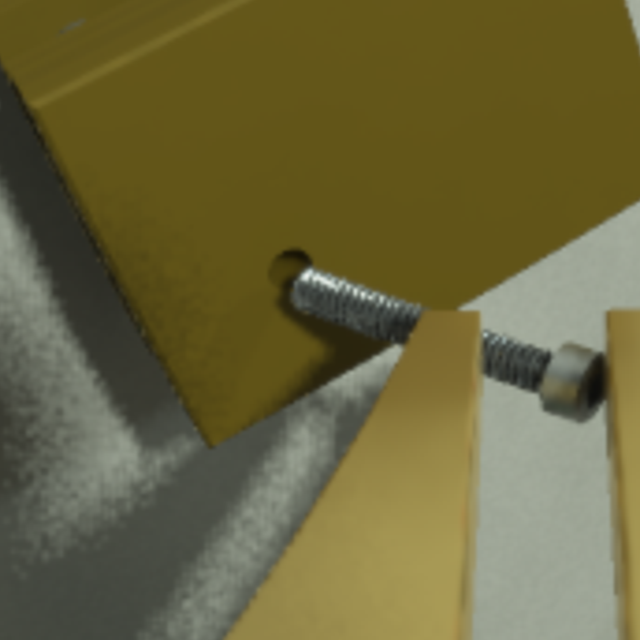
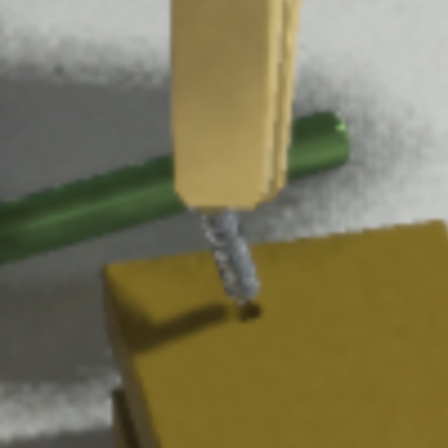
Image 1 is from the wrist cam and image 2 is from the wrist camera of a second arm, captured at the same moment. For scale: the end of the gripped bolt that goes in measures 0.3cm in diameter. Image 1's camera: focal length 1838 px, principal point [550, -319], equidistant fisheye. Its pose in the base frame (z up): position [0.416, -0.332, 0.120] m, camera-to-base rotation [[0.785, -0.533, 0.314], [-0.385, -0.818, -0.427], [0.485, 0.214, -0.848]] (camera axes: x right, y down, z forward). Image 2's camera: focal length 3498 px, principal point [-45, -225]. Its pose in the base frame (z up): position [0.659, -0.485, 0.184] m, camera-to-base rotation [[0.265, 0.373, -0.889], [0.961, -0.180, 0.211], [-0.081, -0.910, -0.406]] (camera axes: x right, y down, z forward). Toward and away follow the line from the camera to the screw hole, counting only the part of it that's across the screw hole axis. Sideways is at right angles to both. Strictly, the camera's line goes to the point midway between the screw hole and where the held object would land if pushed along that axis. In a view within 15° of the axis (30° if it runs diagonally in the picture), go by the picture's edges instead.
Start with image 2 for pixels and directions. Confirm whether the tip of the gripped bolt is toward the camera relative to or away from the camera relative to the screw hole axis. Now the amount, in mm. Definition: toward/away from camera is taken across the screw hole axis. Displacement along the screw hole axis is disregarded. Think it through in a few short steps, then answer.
Image 2: tip at [241, 287], screw hole at [244, 311]
Image 1: tip at [303, 288], screw hole at [290, 269]
Let g be the gap along the axis, d the offset away from image 2's camera, and s the offset to the right in image 2
s ≈ -0.1 mm
In image 2 it looks 2.0 mm out along the axis: 0.84 g + 0.54 d = 2.0
In image 1 it looks -0.1 mm across the axis (right is positive): -0.94 d + 0.34 s = -0.1
Solving: g = 2.3 mm, d = 0.1 mm
Answer: away, 0.1 mm

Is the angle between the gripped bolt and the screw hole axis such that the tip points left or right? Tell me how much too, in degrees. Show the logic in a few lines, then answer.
Tip at [241, 287]
10 mm back along its center line: [225, 236]
If it were straight, that would be at [236, 185]
The difference has a component of 13.3 px left
At about 12.1 px/mm, that's 13.3 / 12.1 = 1.1 mm
Its tail end leans asin(1.1 / 10) = 6° that way, so its tip points right
Answer: right, 6 degrees

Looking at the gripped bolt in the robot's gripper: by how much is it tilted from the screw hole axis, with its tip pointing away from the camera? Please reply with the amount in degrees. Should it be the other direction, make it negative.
33
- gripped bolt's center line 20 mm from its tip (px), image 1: [574, 382]
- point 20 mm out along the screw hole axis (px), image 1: [418, 431]
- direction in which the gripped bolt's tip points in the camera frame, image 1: [-0.88, -0.15, 0.45]
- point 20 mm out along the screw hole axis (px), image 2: [232, 105]
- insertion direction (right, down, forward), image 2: [0.08, 0.91, 0.41]
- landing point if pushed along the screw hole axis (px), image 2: [243, 310]
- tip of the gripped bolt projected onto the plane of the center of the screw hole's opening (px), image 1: [290, 270]
